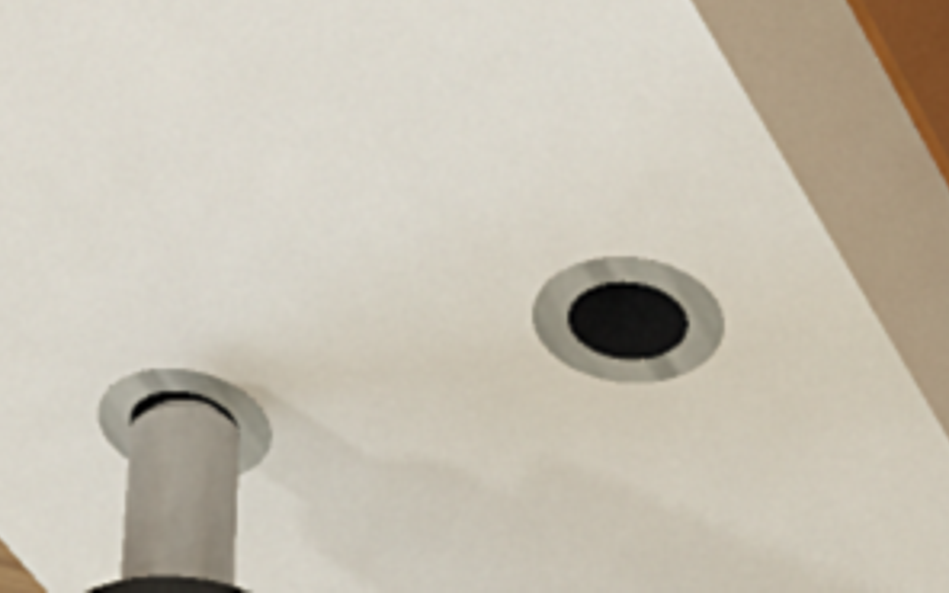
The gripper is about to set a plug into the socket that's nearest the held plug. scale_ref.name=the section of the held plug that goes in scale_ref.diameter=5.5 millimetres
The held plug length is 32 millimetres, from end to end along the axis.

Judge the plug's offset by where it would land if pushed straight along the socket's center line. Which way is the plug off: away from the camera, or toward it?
toward

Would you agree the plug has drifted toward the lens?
Yes

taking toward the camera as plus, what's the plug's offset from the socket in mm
+3.3 mm

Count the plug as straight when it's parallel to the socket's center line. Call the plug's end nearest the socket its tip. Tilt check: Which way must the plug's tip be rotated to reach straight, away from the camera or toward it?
The tip must be rotated 6.6° away from the camera.

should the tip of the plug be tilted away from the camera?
yes

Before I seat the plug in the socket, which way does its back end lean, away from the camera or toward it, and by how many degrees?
Away from the camera, by 6.6 degrees.

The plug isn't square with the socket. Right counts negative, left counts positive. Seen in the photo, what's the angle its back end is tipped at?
-7.1°

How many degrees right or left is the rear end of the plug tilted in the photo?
7.1° right.

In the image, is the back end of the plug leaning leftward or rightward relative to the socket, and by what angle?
Rightward, 7.1°
